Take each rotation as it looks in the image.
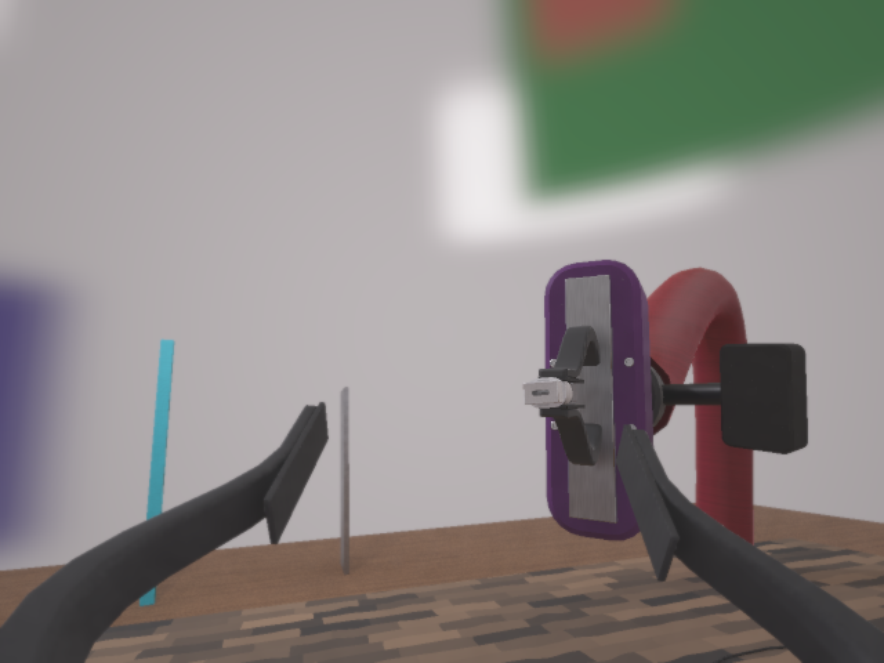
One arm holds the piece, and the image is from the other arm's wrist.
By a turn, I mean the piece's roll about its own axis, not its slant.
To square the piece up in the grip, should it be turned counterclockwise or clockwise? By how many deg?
clockwise, 5 degrees
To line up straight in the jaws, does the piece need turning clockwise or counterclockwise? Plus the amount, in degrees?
clockwise, 5 degrees
